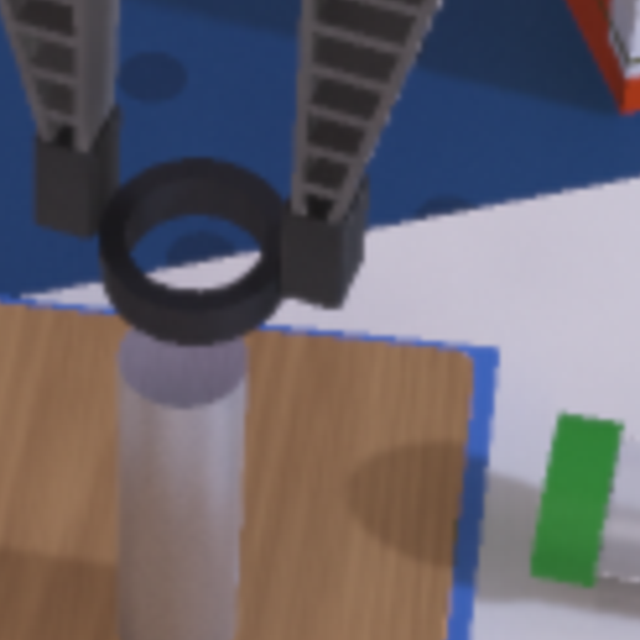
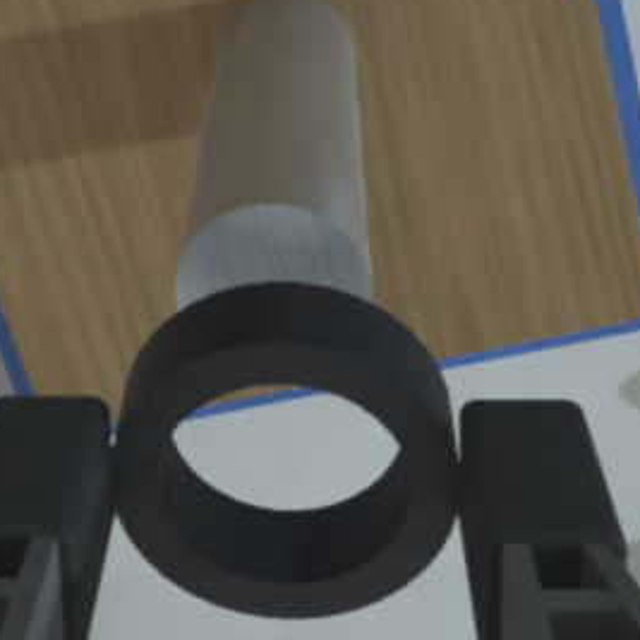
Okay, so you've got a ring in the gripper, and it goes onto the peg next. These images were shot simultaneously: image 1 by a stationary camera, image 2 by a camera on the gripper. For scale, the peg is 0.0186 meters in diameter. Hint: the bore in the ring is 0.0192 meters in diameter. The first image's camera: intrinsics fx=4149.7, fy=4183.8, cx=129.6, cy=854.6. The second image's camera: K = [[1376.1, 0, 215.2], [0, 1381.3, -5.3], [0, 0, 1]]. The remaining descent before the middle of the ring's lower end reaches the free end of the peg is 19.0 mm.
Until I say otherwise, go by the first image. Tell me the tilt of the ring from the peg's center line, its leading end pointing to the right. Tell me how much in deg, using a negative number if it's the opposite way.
2

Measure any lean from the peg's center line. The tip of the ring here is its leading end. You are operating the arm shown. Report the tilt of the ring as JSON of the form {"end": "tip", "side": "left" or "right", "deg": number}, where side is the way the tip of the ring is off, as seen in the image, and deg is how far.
{"end": "tip", "side": "right", "deg": 2}

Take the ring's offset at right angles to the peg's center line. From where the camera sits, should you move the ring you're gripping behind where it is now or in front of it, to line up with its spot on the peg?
Behind

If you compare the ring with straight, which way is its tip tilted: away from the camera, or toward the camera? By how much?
Away from the camera, 4 degrees

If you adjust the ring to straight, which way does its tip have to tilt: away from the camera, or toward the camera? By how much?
Toward the camera, 4 degrees

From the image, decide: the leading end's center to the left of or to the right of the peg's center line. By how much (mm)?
right, 1.6 mm

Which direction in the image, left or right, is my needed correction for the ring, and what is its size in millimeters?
Left, 1.6 mm

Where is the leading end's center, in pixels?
(196, 270)

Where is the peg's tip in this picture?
(183, 357)

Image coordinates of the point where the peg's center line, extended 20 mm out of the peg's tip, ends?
(185, 261)

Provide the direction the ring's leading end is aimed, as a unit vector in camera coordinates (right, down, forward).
[0.03, 0.50, 0.86]

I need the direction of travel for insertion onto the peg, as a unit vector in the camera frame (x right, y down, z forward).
[-0.01, 0.56, 0.83]

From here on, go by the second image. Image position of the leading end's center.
(286, 417)

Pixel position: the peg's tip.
(272, 293)

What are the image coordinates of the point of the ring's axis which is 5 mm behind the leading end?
(284, 461)

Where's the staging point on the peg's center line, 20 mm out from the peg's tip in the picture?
(265, 424)

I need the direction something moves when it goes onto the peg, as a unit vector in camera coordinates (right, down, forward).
[0.07, -0.32, 0.94]

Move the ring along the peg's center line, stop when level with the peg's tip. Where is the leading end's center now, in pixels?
(290, 293)

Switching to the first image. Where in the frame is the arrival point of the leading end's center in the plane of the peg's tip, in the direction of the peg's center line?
(193, 361)
